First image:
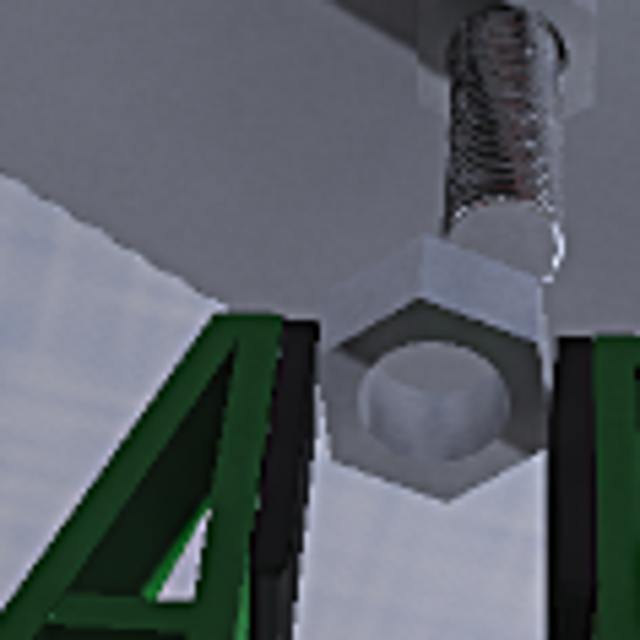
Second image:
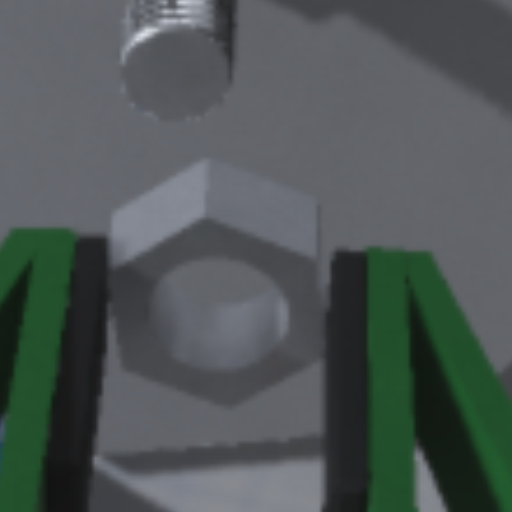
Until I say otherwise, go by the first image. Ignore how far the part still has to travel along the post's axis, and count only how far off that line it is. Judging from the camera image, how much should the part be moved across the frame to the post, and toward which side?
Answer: 3.8 mm toward the right

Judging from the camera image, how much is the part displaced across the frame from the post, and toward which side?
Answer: 3.8 mm toward the left

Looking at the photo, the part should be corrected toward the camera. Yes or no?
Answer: No

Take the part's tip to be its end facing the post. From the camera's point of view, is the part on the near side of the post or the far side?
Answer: The near side.

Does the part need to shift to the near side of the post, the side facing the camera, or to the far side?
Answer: far
